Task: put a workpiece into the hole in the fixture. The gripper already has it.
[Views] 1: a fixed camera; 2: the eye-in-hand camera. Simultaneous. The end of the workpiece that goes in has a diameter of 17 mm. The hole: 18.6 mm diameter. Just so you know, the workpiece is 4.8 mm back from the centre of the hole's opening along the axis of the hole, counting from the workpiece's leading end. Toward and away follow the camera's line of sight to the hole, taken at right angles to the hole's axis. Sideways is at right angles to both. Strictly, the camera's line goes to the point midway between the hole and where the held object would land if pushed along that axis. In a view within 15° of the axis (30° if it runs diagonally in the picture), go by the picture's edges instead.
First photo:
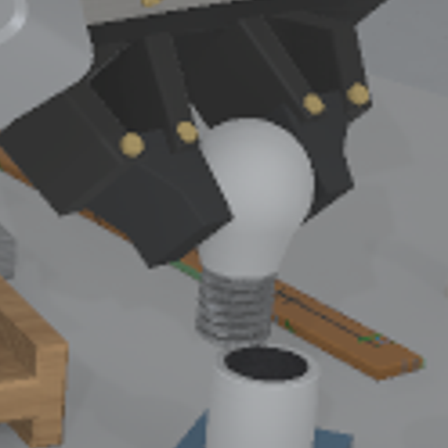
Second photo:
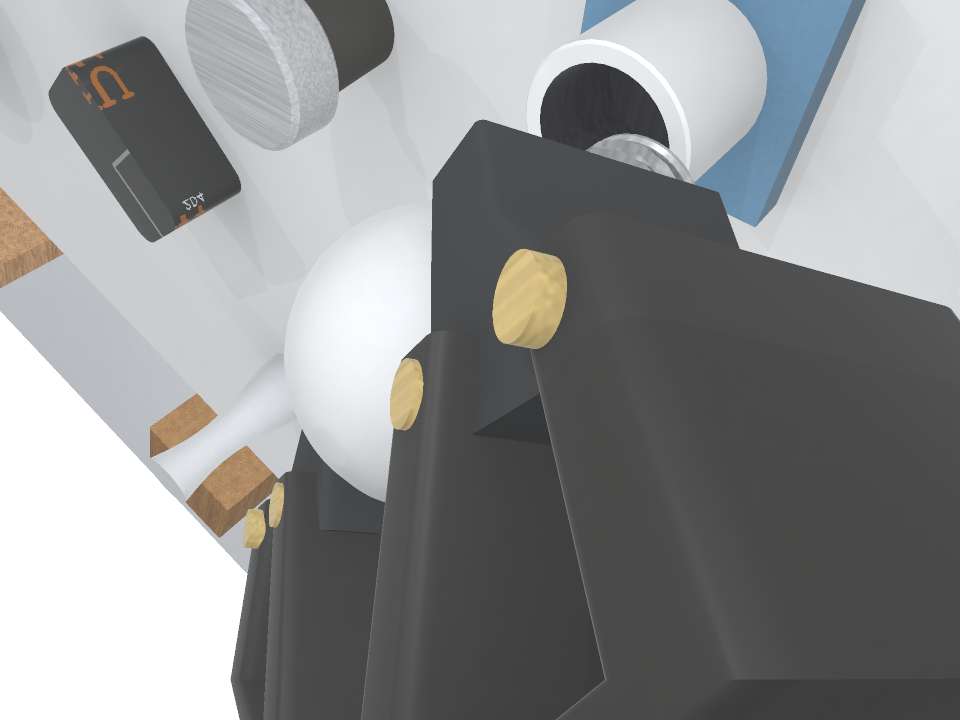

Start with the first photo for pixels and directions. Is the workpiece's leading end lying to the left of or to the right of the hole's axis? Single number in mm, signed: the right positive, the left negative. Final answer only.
-8.0
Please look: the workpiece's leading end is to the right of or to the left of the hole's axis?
left
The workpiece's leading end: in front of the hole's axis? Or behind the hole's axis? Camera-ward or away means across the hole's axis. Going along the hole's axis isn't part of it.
behind
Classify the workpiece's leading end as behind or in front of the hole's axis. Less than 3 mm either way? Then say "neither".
behind
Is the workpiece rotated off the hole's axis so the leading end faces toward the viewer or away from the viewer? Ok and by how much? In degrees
2° away
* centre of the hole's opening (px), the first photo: [266, 363]
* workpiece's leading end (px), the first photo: [232, 332]
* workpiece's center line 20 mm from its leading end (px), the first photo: [240, 249]
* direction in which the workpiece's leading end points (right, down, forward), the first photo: [-0.10, 0.94, 0.33]
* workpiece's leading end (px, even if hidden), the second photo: [639, 199]
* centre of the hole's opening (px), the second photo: [601, 138]
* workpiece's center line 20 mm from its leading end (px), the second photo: [539, 279]
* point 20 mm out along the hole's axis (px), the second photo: [503, 213]
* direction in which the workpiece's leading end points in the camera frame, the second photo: [0.63, -0.53, 0.57]
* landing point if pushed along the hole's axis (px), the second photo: [659, 181]
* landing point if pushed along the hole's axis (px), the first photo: [231, 352]
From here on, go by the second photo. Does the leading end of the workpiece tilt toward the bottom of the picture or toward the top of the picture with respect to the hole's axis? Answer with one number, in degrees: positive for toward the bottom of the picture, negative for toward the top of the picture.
2
